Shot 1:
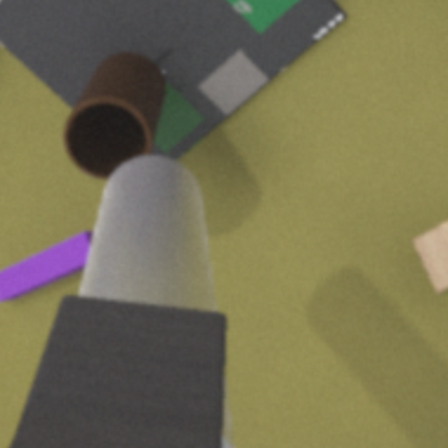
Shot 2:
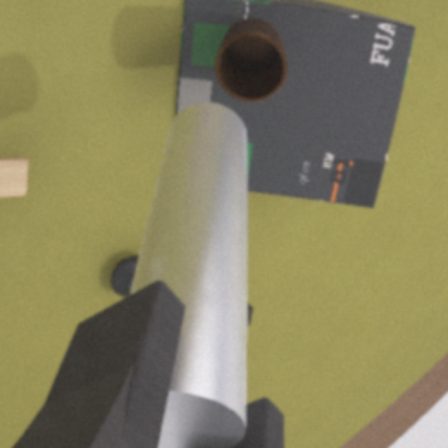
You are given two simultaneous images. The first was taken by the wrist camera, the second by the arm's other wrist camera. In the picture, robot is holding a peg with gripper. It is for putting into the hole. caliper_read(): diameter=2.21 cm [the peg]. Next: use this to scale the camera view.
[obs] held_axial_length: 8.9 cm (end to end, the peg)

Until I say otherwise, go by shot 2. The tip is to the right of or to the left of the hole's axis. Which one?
Left
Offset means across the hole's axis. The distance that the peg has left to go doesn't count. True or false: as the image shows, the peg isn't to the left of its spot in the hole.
False
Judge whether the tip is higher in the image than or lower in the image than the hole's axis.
Lower
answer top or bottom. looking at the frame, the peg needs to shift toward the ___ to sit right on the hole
top
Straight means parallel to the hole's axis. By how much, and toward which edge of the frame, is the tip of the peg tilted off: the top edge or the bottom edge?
10° toward the top edge
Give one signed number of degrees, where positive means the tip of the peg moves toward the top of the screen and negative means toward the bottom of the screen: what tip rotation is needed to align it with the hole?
-10
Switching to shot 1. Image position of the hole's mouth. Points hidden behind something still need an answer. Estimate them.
(106, 140)
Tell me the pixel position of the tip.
(152, 202)
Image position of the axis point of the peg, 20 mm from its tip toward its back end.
(150, 237)
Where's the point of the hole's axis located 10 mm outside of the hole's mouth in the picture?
(100, 155)
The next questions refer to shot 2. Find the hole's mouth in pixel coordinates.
(251, 68)
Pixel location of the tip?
(207, 137)
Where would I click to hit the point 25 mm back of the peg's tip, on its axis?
(201, 188)
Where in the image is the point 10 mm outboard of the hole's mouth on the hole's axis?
(250, 74)
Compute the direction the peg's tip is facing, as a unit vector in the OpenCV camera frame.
[0.06, -0.66, 0.75]
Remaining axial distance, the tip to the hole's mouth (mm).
38.0 mm
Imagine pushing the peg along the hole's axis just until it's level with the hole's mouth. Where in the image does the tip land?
(217, 100)
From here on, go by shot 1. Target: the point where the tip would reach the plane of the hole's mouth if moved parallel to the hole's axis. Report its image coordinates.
(167, 135)
